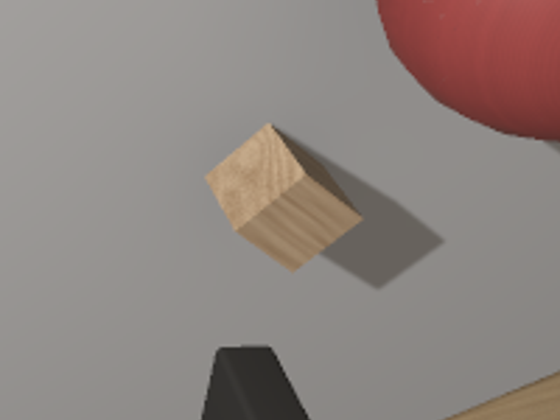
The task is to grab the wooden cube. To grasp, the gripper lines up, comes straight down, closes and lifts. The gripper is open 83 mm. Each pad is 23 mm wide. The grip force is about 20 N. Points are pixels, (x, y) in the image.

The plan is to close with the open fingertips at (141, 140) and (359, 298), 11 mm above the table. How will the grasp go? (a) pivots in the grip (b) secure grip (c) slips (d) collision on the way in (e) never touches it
b
